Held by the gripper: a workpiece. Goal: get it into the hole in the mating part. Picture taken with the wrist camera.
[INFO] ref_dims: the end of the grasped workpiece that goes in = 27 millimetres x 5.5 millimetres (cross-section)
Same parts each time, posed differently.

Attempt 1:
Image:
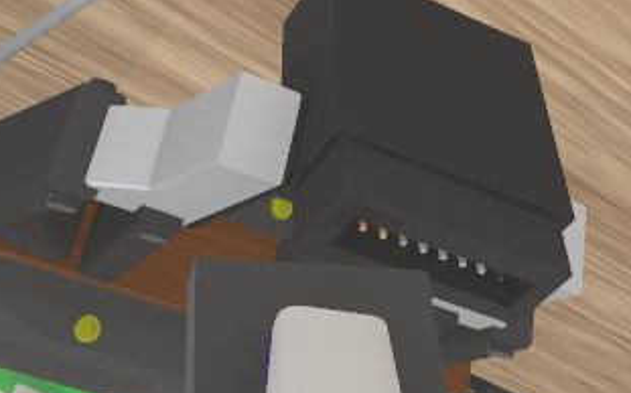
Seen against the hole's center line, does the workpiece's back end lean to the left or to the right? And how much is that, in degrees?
3° right
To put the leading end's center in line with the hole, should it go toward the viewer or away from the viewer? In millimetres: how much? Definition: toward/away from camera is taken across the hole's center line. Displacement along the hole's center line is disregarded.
10.7 mm away
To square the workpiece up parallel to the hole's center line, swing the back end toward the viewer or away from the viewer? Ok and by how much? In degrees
7° toward
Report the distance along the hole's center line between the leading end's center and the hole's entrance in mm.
8.1 mm

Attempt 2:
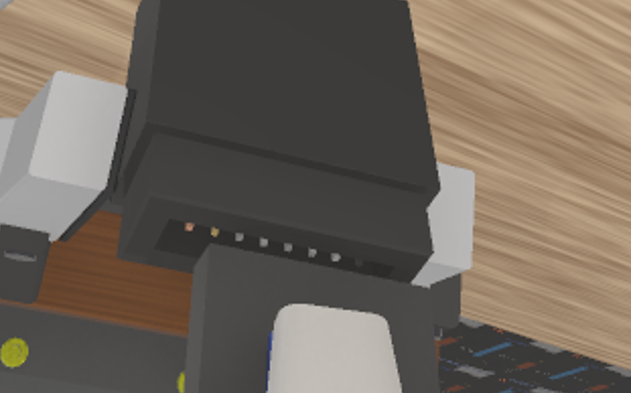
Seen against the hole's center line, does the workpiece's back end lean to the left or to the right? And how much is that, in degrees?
2° left
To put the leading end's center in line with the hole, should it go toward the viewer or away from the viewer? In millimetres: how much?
2.2 mm toward
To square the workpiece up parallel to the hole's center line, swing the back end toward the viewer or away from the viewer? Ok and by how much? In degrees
6° toward
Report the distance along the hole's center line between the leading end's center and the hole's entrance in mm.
1.0 mm

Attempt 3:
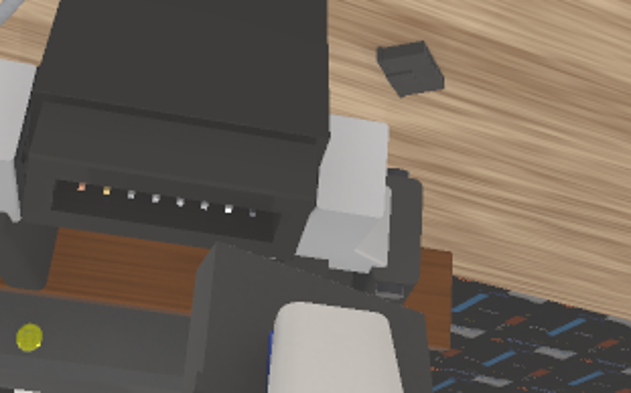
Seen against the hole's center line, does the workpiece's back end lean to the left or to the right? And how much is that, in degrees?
1° left
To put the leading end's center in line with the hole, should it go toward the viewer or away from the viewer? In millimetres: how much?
2.6 mm toward
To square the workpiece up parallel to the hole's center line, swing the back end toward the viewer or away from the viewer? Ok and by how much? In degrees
4° away
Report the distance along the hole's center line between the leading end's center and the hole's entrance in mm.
8.0 mm

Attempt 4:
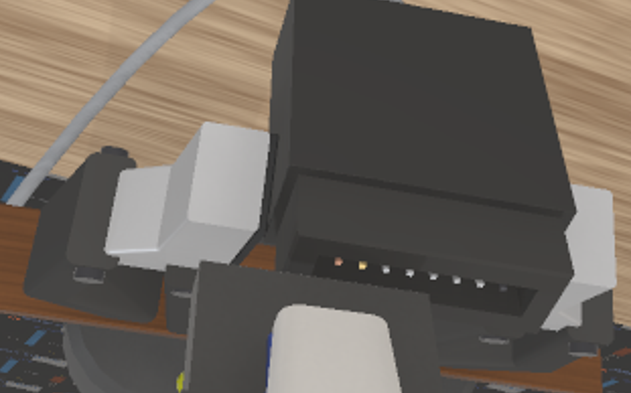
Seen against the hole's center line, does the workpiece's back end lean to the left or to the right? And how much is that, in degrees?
2° right
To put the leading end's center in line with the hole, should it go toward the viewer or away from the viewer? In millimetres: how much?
4.2 mm away
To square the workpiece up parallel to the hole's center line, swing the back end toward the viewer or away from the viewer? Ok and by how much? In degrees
6° away
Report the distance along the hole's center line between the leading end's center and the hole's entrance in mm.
3.0 mm

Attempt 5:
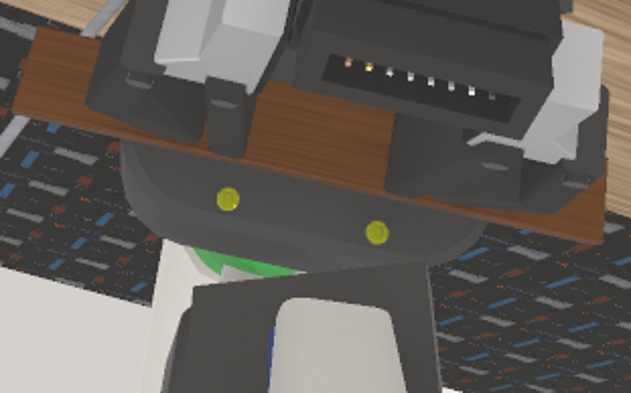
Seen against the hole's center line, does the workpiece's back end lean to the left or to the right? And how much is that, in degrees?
6° right
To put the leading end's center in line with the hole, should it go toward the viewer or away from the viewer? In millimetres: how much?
0.8 mm away
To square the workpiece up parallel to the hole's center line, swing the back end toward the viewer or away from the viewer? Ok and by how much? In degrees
5° away
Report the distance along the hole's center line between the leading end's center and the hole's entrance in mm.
31.1 mm

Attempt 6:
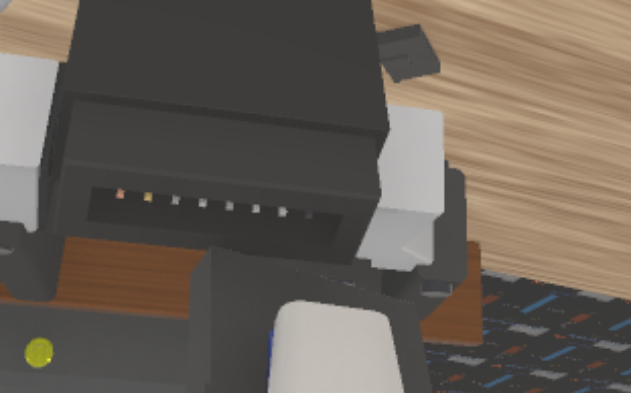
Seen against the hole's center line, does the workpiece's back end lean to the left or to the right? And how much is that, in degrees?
1° right
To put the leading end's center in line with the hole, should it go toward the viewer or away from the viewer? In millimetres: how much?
12.9 mm toward
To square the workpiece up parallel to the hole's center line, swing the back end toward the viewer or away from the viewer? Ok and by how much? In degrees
2° away
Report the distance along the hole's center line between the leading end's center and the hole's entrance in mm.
0.3 mm

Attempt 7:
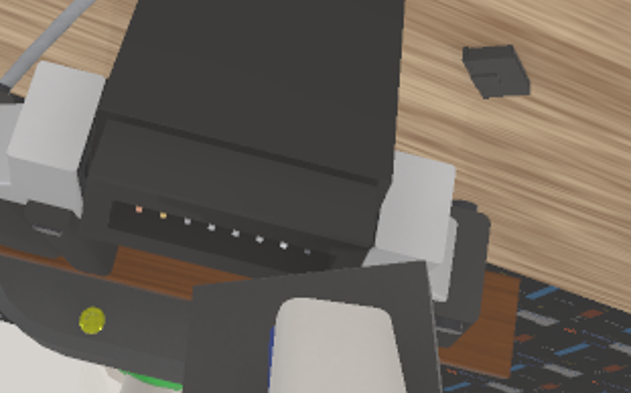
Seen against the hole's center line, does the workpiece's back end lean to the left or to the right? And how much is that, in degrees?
7° right
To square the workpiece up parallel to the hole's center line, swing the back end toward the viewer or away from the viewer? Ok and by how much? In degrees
3° away
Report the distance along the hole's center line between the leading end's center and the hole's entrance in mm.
3.9 mm

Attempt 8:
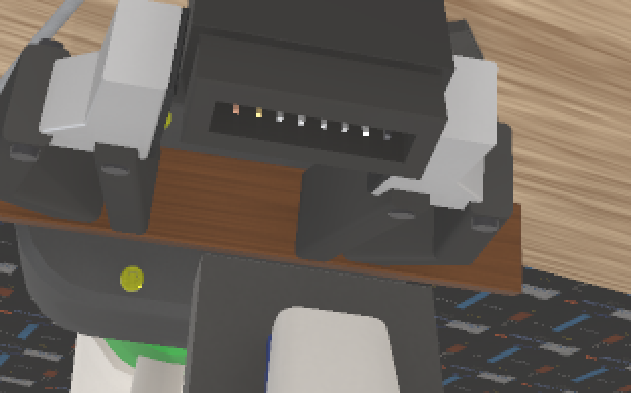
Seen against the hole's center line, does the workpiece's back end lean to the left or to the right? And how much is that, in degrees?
0°
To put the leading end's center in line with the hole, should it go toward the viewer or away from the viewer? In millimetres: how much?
0.0 mm
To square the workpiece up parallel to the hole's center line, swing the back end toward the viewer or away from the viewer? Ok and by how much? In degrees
0°
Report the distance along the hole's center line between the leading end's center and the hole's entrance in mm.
22.8 mm
